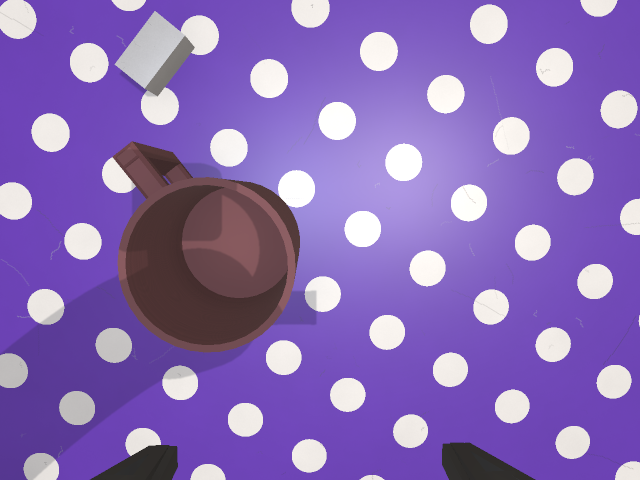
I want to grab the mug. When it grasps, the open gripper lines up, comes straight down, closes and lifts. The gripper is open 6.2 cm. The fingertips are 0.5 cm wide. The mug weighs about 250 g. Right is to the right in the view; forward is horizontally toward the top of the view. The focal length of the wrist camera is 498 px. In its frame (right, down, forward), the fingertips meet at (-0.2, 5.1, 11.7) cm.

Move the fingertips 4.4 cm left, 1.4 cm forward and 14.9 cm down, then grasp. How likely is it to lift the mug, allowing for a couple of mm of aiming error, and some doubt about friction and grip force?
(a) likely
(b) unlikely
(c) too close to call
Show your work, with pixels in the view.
Open fingertips: (167, 281) and (285, 281)
Their height above the table: 6.9 cm
Way in: a finger hits the mug at (282, 292).
Answer: b

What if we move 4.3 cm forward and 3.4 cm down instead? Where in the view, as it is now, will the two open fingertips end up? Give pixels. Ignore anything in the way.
(204, 256) and (415, 256)

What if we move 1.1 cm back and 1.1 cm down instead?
(190, 473) and (429, 471)

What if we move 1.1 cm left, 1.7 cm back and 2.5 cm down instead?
(165, 465) and (381, 463)

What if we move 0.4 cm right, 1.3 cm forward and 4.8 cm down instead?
(226, 339) and (414, 338)
